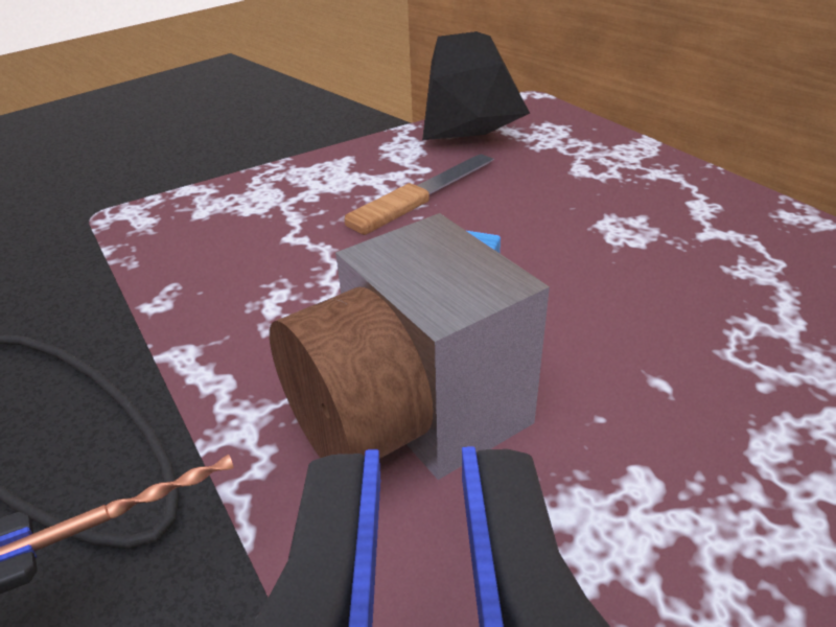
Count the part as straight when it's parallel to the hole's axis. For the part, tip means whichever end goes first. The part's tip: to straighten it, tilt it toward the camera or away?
Away, by 3°.
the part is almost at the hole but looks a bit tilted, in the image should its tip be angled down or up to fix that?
its tip should be angled up.
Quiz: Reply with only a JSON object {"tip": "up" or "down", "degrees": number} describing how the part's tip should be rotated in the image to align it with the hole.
{"tip": "up", "degrees": 4}
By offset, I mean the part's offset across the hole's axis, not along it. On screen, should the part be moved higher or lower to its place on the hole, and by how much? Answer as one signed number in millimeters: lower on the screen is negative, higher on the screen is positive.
+1.1 mm
